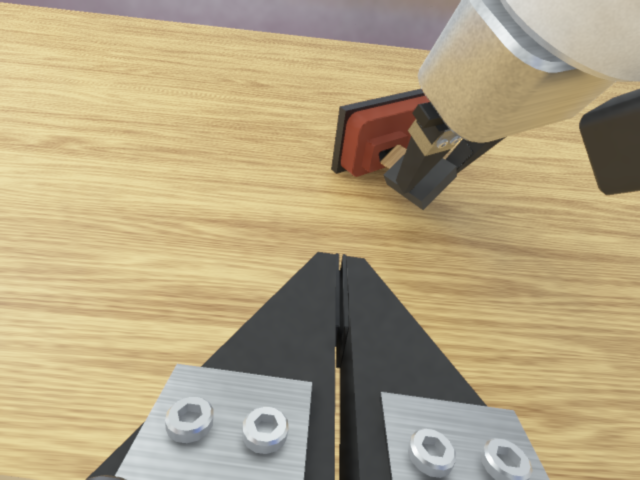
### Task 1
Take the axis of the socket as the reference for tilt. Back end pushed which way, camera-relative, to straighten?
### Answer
Toward the camera.
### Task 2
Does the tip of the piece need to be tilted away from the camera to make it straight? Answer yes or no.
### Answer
yes
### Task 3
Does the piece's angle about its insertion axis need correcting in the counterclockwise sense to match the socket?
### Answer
No.
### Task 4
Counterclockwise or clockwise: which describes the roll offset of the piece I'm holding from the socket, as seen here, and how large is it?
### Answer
Counterclockwise, 32°.
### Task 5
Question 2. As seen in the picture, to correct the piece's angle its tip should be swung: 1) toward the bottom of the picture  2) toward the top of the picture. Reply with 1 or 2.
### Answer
2
